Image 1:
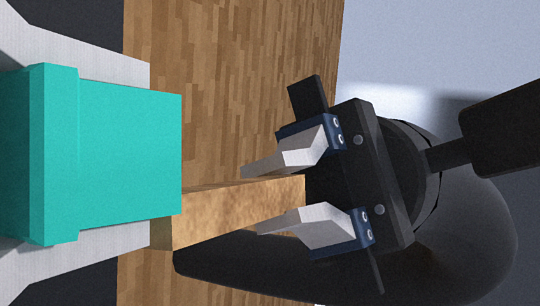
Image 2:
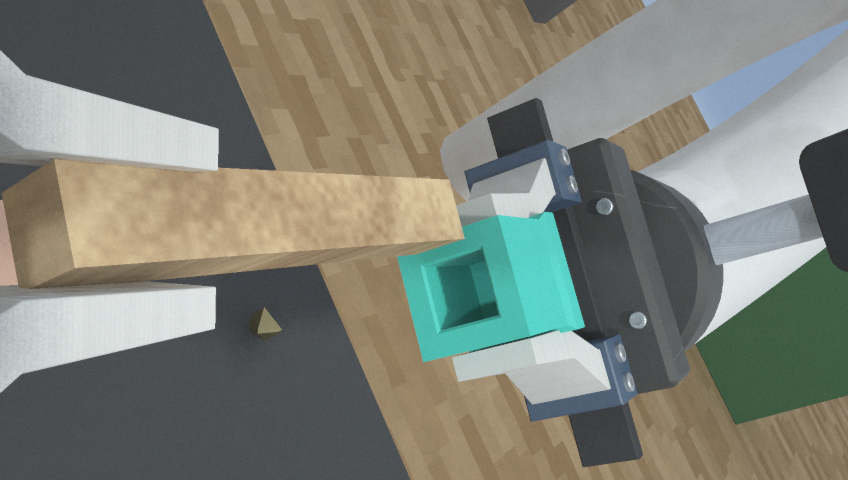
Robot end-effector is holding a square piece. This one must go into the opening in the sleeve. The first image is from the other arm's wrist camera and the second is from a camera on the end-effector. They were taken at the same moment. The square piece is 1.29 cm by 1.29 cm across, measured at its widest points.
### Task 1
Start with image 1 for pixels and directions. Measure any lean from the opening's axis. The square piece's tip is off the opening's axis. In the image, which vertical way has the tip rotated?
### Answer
Down

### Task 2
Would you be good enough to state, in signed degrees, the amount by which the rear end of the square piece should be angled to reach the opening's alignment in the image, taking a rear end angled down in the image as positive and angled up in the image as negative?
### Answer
+1.9°

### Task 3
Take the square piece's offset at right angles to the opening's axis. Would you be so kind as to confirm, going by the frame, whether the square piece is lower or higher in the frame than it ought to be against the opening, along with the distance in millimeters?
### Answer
Lower, 16.2 mm

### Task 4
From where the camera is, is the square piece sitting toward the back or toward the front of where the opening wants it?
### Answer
back

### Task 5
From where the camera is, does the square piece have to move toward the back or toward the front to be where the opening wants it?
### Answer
front

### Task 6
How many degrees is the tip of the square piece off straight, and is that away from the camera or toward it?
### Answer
6.2°, toward the camera

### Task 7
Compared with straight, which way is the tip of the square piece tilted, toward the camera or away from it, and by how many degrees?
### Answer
Toward the camera, 6.2°
